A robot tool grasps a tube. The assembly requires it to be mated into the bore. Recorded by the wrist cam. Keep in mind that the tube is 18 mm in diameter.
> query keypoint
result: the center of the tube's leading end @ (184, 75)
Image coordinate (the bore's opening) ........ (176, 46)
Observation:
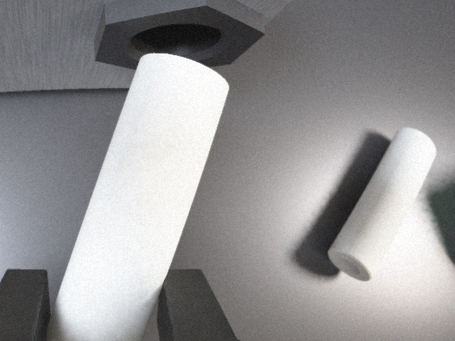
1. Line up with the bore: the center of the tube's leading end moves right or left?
Left
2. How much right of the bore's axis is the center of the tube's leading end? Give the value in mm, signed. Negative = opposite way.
0.8
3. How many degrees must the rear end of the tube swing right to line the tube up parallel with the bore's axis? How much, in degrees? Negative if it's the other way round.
22.4
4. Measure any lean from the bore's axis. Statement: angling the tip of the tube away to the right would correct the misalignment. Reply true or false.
false
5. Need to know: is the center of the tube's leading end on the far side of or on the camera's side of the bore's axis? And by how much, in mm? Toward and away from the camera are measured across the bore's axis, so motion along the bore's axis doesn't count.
2.3 mm to the camera's side
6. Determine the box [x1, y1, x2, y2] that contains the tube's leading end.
[140, 53, 228, 94]
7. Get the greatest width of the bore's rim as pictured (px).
91
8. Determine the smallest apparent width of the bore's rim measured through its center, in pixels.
34
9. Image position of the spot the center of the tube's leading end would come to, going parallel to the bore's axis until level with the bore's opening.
(180, 41)
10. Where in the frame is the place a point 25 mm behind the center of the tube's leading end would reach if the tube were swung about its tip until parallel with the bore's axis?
(194, 204)
